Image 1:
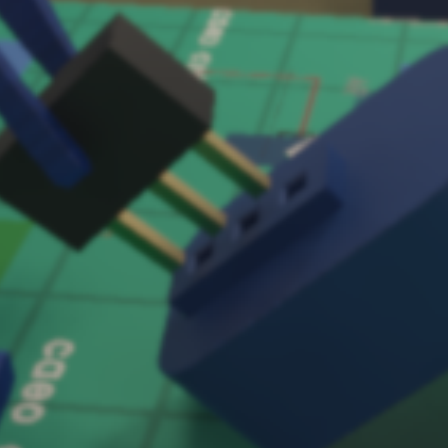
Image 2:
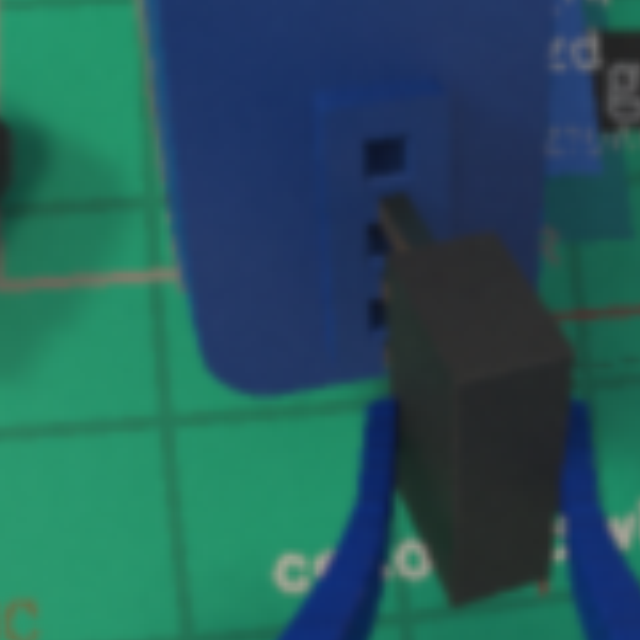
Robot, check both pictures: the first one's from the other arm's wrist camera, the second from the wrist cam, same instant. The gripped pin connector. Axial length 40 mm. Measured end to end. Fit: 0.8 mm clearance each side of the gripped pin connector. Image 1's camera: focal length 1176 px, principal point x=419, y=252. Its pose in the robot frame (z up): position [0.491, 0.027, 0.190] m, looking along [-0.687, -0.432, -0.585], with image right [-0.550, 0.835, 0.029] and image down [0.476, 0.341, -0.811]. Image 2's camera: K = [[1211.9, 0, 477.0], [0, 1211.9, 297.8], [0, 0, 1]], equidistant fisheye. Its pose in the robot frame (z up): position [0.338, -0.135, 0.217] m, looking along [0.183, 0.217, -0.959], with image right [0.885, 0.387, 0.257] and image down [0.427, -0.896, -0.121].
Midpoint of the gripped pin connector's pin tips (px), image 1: x=219, y=227
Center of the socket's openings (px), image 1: x=246, y=221
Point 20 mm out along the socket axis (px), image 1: x=169, y=151
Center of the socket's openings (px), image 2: x=389, y=240
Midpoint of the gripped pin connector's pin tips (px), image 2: x=393, y=280
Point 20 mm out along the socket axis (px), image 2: x=434, y=327
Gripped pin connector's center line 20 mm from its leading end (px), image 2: x=446, y=378
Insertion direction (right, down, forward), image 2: [-0.32, -0.55, 0.77]
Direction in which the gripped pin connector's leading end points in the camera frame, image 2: [-0.37, -0.59, 0.72]
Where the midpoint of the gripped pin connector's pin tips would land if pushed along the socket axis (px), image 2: x=389, y=271
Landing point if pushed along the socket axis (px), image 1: x=228, y=234
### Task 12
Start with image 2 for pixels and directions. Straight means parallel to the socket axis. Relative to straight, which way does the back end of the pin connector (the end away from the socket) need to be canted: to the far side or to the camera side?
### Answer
Camera side
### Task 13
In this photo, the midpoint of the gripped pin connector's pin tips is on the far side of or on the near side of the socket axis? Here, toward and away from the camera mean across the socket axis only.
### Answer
Far side
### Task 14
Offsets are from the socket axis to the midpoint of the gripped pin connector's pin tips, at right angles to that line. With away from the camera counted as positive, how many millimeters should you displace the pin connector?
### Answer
-4.4 mm
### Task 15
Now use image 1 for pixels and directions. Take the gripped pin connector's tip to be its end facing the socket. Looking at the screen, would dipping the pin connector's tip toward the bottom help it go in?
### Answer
Yes
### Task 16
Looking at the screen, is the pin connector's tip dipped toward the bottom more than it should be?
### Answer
No
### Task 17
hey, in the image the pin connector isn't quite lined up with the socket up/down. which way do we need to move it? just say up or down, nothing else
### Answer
up
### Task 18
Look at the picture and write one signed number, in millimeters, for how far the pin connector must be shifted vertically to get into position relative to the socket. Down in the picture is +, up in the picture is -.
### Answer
-4.1 mm
